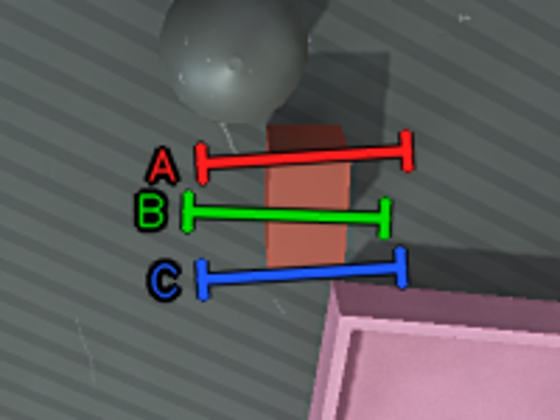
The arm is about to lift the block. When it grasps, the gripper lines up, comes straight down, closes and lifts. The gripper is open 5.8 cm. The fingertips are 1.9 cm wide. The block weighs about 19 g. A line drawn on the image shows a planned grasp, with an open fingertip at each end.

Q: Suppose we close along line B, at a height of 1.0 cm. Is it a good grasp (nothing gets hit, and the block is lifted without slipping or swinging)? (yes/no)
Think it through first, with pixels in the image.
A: Open fingertips: (187, 211) and (384, 218)
Way in: clear.
The fingers overlap it by 1.9 cm from their tips.
Width at the pads: 2.2 cm
Once gripped, the pads press on it head-on.
Weight: about 19 g
Center of mass: (304, 196), 0.9 cm horizontally from the middle of where it's gripped
The pads can hold that.
Answer: yes
